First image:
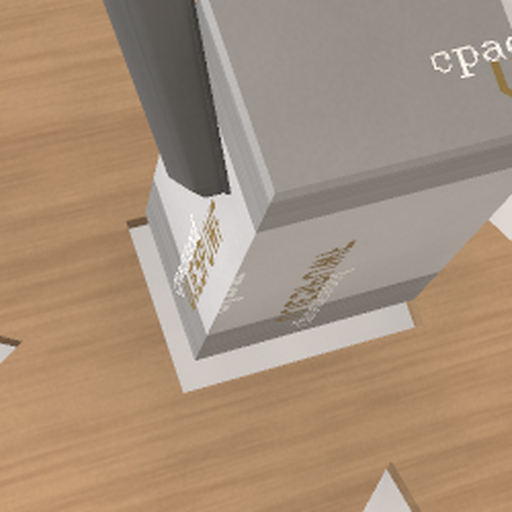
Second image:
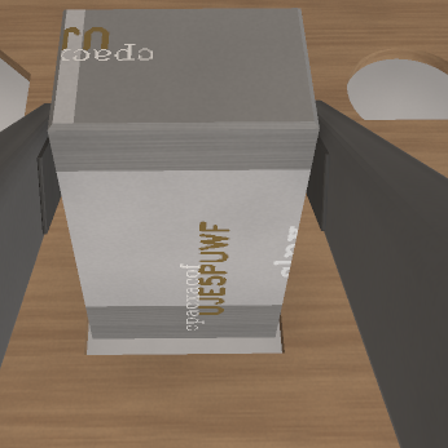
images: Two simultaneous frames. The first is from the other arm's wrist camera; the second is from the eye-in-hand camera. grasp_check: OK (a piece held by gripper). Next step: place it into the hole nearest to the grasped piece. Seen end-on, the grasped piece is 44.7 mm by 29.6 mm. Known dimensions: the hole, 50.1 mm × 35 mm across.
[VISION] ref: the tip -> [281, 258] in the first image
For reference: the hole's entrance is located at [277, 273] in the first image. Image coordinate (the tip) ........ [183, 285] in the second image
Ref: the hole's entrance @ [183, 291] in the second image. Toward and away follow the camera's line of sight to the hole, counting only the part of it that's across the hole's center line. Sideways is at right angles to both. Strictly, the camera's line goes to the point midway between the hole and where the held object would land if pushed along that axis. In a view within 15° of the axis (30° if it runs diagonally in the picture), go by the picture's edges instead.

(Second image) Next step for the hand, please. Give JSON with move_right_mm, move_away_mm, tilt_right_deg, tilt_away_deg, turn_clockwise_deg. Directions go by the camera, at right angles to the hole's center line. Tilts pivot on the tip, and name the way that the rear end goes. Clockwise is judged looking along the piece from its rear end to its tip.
{"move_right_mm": 0.1, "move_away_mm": 1.3, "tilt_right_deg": 0, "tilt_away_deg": 0, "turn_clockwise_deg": 0}
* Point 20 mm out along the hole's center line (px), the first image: [298, 239]
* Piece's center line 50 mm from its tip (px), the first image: [339, 153]
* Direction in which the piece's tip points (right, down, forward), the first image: [-0.23, 0.18, 0.96]
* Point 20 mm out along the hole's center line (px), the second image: [183, 252]
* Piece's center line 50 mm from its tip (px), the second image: [183, 169]
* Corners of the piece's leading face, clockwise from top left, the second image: [102, 240], [263, 238], [271, 335], [96, 337]
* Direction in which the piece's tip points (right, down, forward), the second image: [0.00, 0.62, 0.78]
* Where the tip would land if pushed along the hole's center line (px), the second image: [183, 295]
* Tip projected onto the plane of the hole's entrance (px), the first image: [275, 267]
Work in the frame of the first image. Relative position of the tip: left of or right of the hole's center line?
Left
